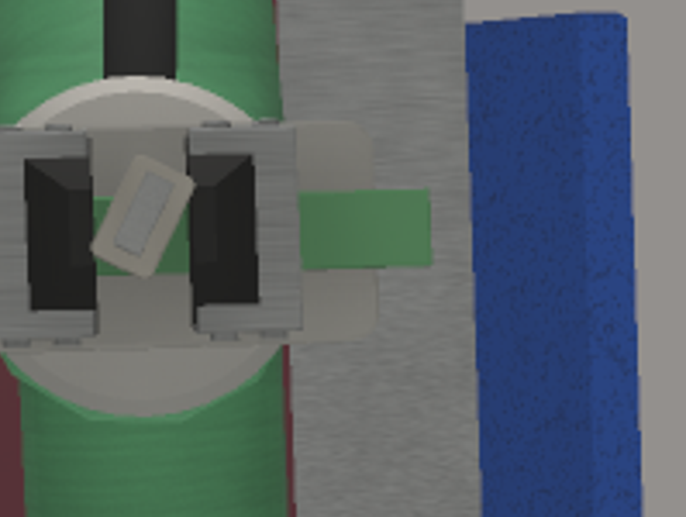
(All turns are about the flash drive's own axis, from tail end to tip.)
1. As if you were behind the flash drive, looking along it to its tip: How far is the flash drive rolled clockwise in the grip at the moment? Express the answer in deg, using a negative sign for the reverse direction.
-27
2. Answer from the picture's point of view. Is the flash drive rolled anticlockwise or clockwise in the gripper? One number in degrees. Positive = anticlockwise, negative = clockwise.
-27
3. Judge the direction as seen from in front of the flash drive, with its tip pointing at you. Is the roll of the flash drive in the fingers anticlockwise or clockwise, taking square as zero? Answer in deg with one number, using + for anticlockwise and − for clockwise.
-27
